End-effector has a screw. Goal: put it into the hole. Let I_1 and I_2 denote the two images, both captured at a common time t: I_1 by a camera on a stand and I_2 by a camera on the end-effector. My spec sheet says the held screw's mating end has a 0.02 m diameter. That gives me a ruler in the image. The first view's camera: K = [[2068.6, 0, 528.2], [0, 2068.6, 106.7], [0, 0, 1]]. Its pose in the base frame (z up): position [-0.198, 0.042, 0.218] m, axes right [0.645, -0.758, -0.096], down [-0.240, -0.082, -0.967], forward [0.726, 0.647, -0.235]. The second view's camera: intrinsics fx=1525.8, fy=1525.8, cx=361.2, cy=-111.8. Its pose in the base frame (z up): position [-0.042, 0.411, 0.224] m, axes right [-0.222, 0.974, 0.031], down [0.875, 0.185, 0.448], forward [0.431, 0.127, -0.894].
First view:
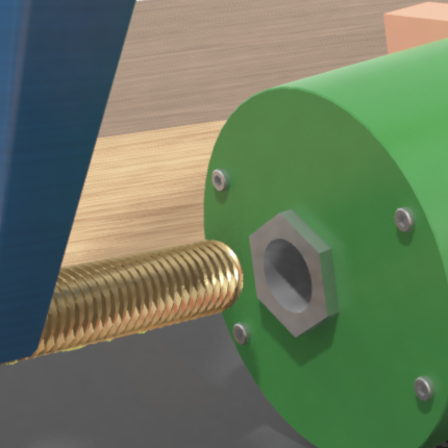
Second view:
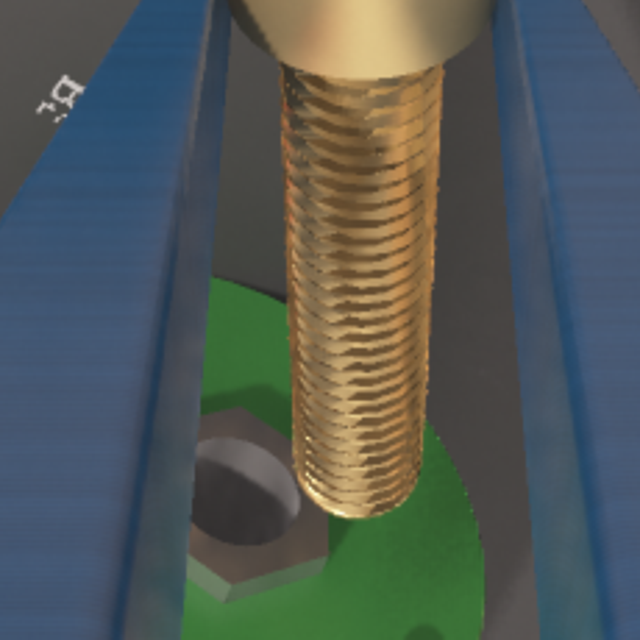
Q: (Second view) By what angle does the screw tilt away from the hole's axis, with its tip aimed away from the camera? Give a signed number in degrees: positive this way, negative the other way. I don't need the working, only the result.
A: +16
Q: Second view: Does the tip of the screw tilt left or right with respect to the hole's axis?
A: right
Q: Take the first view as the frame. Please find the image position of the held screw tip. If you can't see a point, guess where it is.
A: [215, 275]
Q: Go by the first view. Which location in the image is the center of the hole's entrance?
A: [287, 275]
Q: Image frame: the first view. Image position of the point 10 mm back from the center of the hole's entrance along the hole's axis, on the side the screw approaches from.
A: [257, 286]
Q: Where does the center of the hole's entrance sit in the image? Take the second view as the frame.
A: [236, 490]
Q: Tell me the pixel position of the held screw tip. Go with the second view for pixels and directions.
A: [358, 462]
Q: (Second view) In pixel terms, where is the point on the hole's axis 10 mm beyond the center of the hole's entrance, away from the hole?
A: [254, 444]
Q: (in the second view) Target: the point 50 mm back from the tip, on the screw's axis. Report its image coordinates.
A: [359, 253]
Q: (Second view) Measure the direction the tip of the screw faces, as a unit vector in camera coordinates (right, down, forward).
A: [-0.01, 0.79, 0.61]
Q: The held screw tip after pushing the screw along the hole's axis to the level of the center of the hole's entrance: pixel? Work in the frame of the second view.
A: [335, 514]
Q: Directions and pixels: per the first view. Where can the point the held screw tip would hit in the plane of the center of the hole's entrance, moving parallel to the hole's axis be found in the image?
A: [250, 263]
